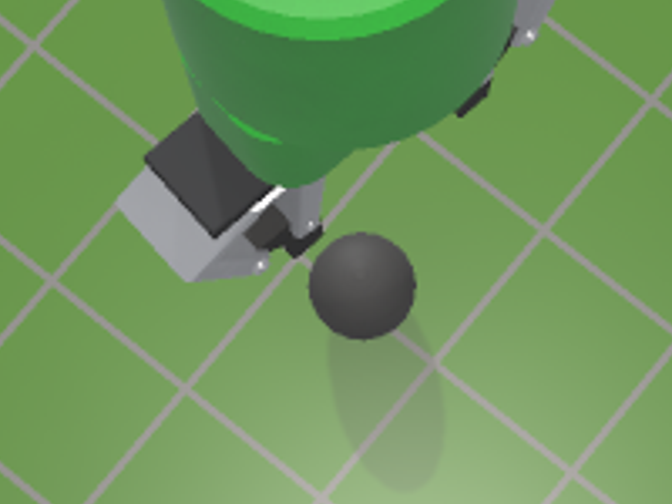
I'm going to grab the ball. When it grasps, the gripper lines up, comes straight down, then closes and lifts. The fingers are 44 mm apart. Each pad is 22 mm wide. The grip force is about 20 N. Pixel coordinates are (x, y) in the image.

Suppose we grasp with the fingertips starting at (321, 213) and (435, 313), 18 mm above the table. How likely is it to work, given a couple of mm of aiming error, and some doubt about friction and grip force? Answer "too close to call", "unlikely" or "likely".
likely
